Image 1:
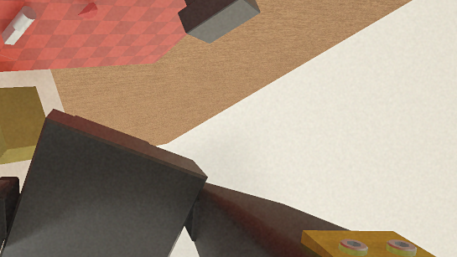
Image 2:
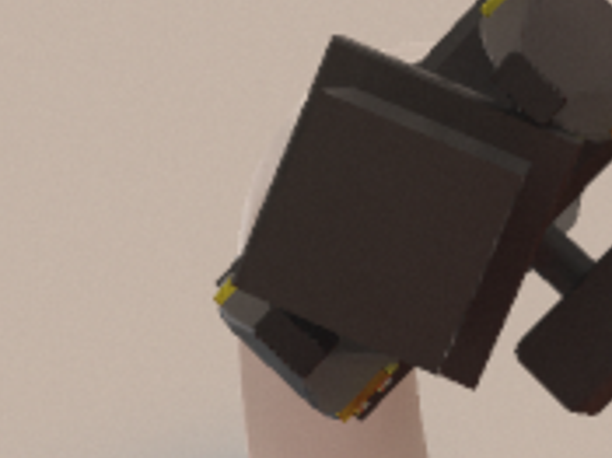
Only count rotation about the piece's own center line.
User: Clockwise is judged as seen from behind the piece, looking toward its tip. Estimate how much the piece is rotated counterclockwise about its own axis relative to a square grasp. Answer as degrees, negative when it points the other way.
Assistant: -20.2
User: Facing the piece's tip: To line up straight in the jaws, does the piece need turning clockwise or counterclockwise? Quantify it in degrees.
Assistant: 20.2° clockwise
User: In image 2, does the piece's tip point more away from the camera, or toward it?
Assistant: toward
